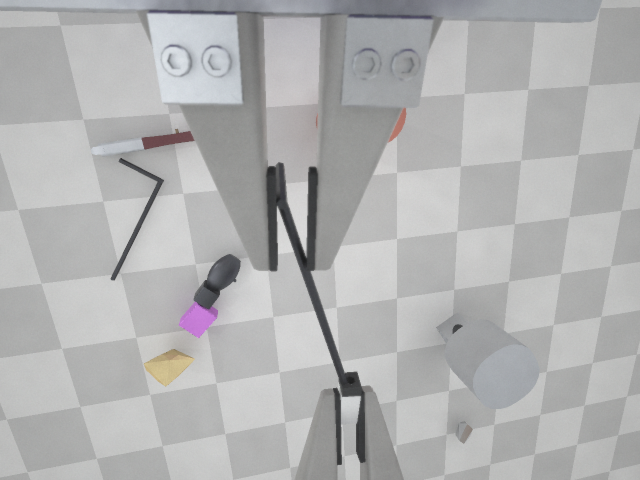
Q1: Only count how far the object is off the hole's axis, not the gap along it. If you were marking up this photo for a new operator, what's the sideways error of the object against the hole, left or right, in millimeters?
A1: Left, 2.5 mm
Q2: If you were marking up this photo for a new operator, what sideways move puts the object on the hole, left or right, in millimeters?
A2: Right, 2.5 mm
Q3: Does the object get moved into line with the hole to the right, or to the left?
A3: right
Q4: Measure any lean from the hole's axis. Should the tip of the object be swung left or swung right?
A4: It should be swung left.
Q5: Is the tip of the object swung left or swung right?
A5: It's swung right.
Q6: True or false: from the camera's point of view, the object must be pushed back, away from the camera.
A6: True
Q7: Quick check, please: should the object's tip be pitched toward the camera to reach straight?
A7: Yes
